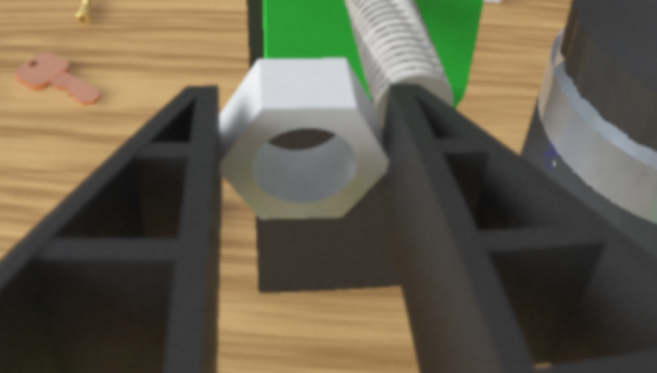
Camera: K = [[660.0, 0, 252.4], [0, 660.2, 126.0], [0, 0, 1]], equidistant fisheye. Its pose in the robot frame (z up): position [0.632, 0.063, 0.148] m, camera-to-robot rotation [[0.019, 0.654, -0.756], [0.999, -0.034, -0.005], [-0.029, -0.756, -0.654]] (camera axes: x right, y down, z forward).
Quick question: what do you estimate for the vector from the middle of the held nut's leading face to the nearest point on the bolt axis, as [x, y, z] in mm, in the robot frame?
[0.0, 13.9, -0.6]
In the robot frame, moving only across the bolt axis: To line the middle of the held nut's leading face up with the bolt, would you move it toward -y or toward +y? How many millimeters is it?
14 mm +y
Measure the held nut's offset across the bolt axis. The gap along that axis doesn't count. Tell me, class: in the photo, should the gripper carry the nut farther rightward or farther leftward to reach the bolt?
It should carry it farther rightward.
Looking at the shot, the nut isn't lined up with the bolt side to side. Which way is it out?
Left
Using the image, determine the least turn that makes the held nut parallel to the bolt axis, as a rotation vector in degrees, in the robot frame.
[0, 0, 0]
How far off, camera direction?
4 mm too close to the camera.
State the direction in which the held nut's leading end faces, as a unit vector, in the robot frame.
[-1.00, 0.00, 0.00]
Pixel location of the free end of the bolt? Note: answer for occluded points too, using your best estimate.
[414, 106]
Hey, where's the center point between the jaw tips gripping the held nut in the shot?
[302, 136]
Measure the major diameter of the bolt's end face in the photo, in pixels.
80
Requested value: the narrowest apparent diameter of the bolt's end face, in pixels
60
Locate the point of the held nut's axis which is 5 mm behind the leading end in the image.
[302, 144]
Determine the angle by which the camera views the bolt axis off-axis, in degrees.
42
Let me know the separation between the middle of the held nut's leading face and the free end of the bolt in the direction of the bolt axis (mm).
2
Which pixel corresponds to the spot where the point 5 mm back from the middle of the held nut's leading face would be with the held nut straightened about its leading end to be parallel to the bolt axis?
[302, 144]
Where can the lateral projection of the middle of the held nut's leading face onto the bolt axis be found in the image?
[417, 115]
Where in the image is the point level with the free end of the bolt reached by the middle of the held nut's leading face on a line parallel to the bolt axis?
[298, 105]
